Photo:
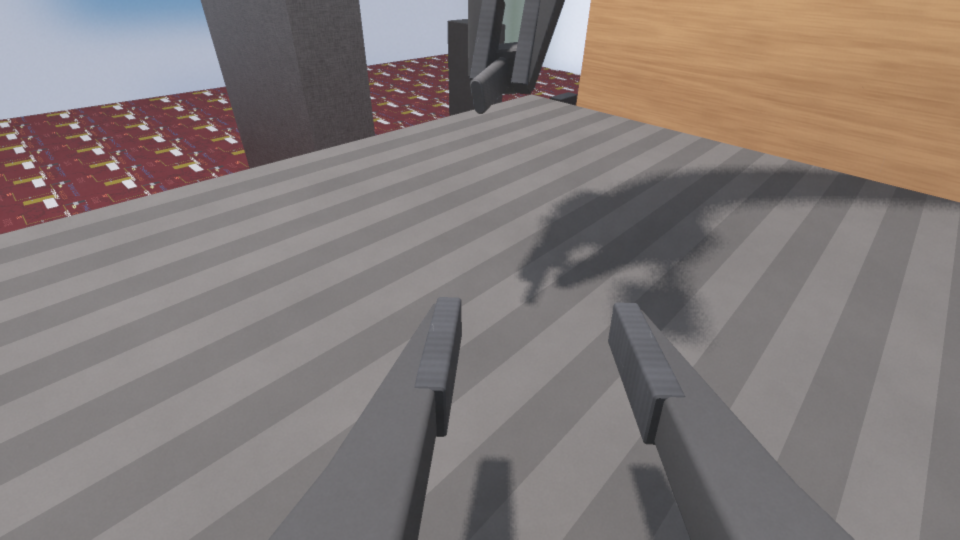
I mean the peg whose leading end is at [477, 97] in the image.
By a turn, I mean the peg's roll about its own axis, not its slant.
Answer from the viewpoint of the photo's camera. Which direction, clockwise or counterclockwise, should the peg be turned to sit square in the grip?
Clockwise
